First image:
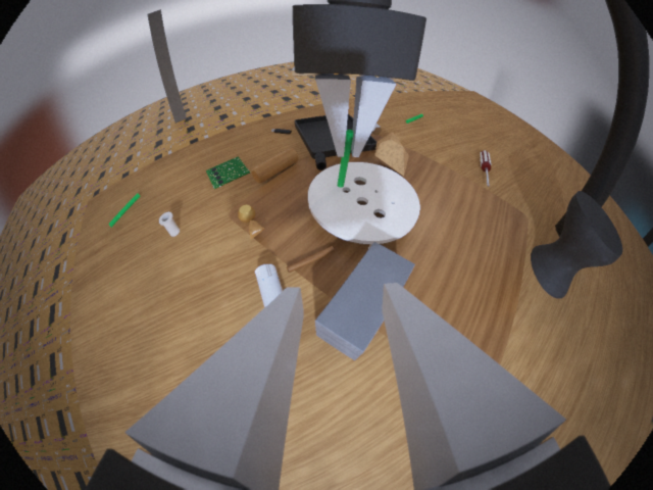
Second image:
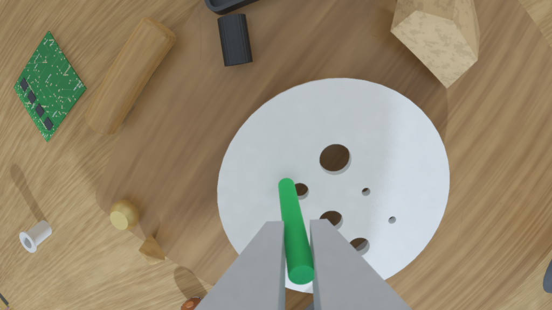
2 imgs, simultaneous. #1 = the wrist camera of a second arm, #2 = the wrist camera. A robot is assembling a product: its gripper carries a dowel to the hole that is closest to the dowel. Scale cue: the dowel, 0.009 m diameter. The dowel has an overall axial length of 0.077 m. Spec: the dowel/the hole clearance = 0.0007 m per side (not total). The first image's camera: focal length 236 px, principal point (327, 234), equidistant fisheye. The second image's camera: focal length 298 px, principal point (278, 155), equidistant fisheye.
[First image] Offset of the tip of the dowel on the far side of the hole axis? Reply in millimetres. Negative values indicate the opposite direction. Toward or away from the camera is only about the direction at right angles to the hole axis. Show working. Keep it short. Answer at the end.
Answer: The first image: tip at (340, 185), hole at (346, 189)
The second image: tip at (286, 185), hole at (299, 191)
Let g be the gap along the axis, d the offset away from the first image's camera, and s the offset to the right in the first image
s ≈ -7.7 mm
In the first image it looks 4.6 mm out along the axis: 0.75 g + 0.66 d + 0.01 s = 4.6
In the second image it looks -4.1 mm out along the axis: 0.41 g - 0.9 d + 0.15 s = -4.1
Solving: g = 2.4 mm, d = 4.4 mm
Answer: 4.4
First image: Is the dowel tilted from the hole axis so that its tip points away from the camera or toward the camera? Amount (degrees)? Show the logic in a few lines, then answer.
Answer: If it were straight, the dowel would be seen about 50° from end-on
It's seen about 51° from end-on
Its rear end leans 51 - 50 = 1° away from the camera, so its tip points toward the camera
Answer: Toward, 1 degree
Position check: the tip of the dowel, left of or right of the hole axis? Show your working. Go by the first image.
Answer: Tip at (340, 185), hole at (346, 189)
Gap along the axis ≈ 2.4 mm
Pushed straight in, it lands at (340, 186)
Its miss has a component of 6.2 px left
Scale that way ≈ 0.8 px/mm
Offset = 6.2 / 0.8 = 7.8 mm
Answer: Left
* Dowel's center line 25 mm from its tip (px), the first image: (343, 169)
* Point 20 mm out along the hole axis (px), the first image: (347, 177)
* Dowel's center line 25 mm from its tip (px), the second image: (289, 205)
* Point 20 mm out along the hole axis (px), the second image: (300, 208)
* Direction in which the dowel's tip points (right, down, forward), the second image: [-0.04, -0.28, 0.96]
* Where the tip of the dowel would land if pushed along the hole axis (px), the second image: (286, 183)
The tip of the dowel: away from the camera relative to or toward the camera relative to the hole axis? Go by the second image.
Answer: Toward
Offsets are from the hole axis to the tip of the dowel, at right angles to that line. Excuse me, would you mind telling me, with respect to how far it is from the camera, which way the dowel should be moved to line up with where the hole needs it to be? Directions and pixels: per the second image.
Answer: Farther from the camera
